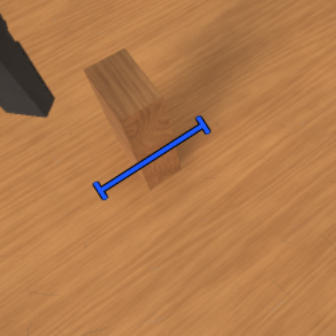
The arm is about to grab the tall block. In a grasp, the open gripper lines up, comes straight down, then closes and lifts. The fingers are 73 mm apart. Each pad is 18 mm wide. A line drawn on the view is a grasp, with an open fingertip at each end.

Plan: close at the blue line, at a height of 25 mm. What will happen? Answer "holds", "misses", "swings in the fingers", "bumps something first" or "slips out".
holds
